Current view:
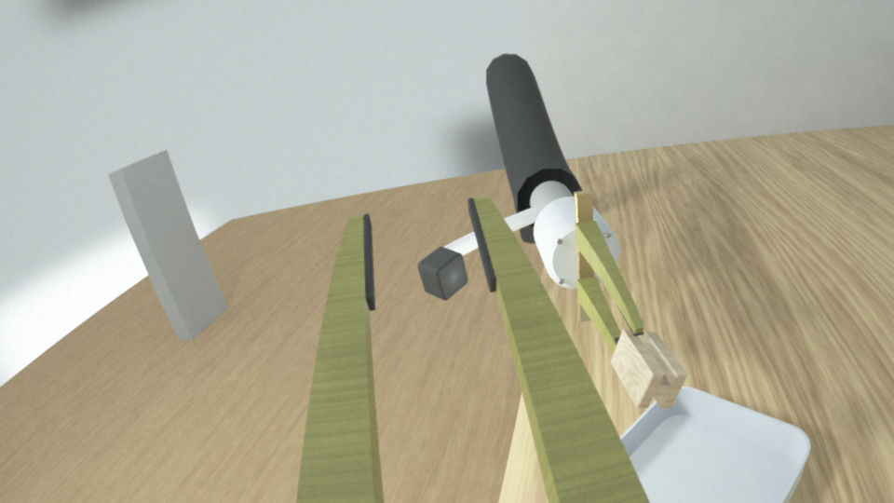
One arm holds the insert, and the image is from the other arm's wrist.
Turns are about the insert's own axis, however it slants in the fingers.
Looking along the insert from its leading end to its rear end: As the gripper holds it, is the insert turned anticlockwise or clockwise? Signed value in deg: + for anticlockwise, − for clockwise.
-18
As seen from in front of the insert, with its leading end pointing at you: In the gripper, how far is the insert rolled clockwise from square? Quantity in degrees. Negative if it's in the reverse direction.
18
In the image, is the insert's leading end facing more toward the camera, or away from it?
toward
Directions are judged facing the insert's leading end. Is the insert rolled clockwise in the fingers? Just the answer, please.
yes
